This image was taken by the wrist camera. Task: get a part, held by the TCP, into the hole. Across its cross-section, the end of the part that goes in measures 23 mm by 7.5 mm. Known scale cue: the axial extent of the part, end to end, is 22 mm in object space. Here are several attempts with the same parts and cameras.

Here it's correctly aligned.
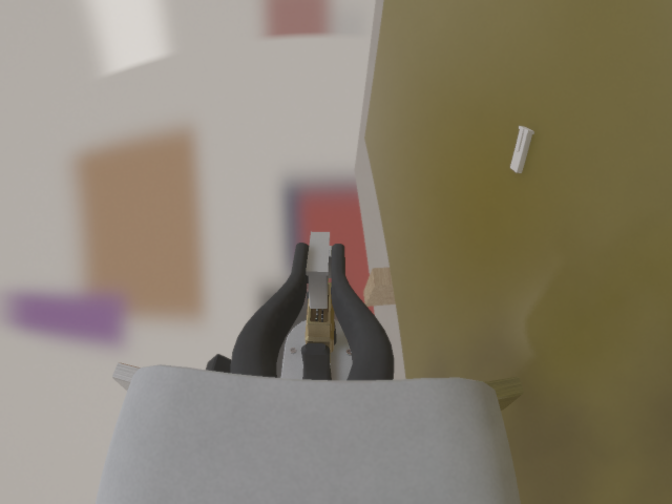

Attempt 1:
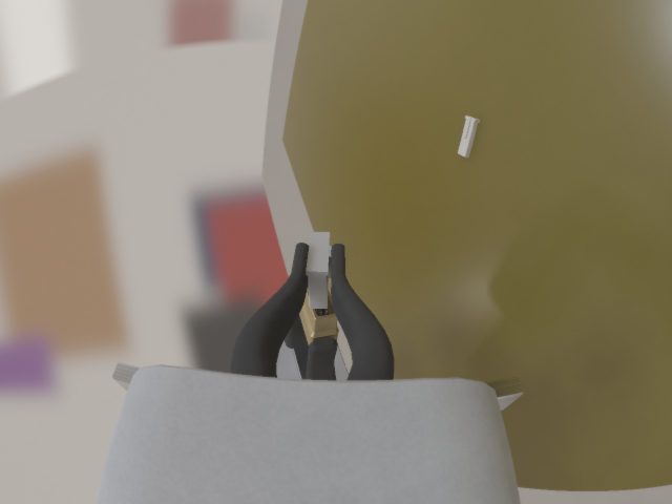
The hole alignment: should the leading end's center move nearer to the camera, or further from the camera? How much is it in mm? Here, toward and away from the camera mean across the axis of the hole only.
0.1 mm further
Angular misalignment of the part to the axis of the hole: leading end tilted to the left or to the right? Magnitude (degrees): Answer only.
5° right
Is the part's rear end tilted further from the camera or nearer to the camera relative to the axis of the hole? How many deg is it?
2° nearer
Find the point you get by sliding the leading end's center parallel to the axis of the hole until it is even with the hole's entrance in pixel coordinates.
[319, 295]
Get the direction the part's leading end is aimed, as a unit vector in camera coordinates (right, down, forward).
[-0.02, 0.77, 0.64]
